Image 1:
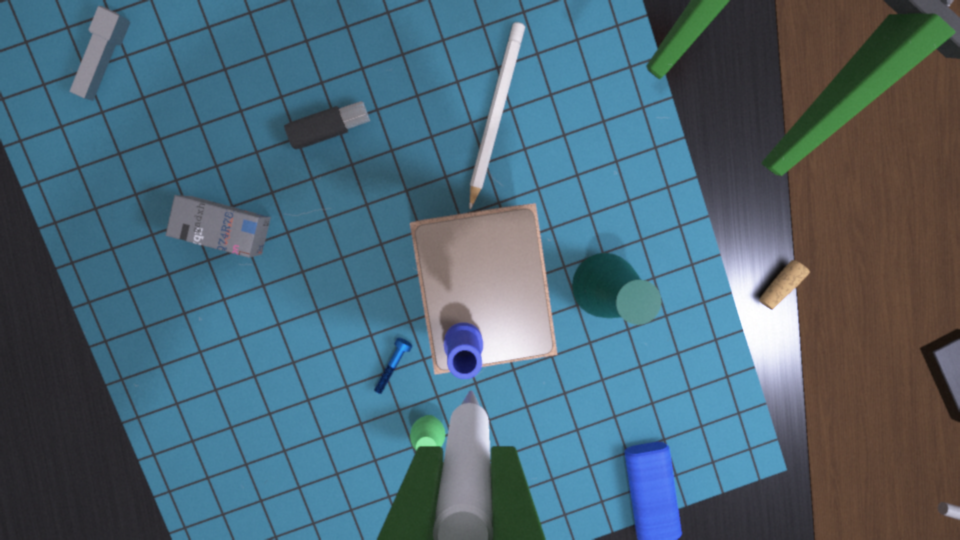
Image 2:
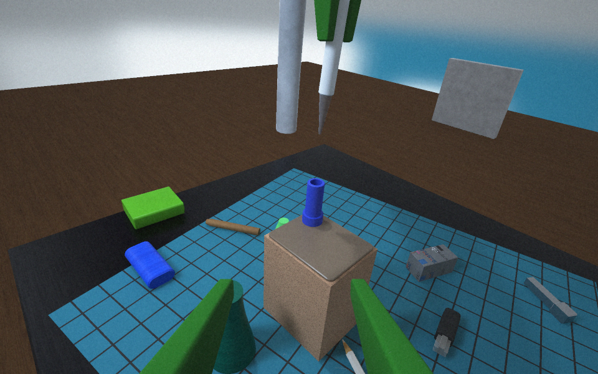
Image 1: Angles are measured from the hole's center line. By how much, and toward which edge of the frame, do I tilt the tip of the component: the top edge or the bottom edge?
2° toward the top edge
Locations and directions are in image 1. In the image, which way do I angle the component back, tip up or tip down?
Tip up
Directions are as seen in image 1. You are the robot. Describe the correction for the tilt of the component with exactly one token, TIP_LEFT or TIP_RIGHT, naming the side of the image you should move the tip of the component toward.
TIP_LEFT
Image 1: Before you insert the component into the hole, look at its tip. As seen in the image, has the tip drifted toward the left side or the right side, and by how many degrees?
The right side, 2 degrees
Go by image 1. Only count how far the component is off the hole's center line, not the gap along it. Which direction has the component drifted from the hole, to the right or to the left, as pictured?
It has drifted to the right.
